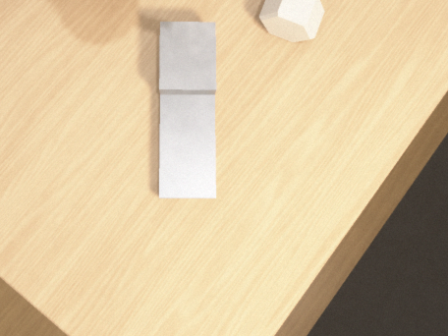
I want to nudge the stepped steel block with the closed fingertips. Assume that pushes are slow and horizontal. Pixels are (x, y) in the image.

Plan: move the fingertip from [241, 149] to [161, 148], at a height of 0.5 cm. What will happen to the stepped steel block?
It slides, and turns clockwise by about 35° (seen from above).
